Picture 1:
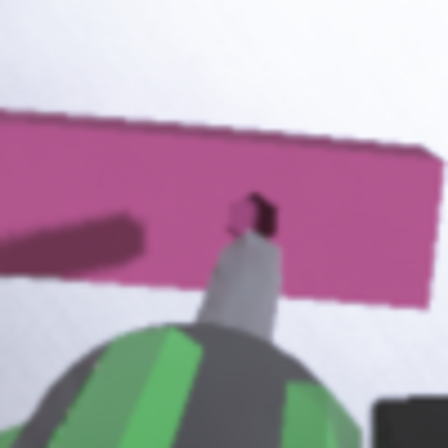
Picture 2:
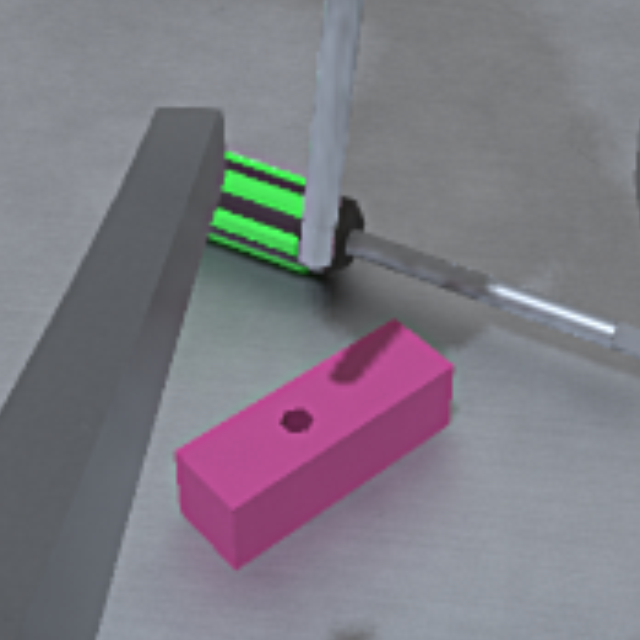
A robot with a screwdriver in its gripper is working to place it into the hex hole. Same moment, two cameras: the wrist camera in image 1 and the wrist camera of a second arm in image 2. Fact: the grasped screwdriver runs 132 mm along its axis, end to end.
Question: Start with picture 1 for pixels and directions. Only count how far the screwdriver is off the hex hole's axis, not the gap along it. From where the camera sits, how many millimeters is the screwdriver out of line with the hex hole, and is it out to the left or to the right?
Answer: 3 mm, to the left
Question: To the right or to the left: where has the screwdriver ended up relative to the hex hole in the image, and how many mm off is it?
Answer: To the left, 3 mm
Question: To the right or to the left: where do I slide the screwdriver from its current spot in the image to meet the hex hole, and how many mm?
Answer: To the right, 3 mm
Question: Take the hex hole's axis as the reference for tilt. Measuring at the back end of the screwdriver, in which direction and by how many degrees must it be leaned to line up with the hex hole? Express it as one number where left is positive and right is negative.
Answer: -6.6°
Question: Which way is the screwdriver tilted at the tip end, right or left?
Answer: Right
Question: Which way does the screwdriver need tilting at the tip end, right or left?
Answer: Left
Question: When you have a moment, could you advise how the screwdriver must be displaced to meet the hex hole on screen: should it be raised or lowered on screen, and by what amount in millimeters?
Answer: Lowered, 2 mm
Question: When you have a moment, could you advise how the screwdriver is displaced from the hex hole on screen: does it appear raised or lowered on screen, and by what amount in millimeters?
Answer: Raised, 2 mm
